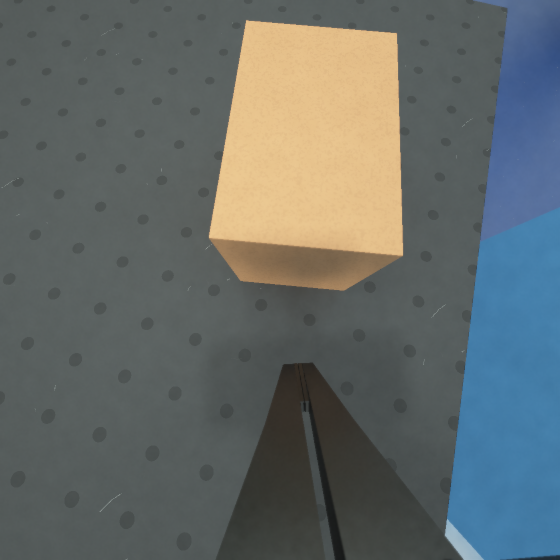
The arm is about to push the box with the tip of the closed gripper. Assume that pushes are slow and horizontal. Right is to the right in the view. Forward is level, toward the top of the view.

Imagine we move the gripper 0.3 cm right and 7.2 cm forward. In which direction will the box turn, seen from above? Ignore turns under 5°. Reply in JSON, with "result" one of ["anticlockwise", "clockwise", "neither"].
{"result": "neither"}

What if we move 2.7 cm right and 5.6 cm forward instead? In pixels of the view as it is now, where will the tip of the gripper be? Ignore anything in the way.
(342, 265)

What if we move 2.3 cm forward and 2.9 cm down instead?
(293, 323)

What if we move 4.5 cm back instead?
(299, 465)

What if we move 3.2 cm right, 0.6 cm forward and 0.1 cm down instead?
(357, 354)

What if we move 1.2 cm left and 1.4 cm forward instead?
(274, 339)
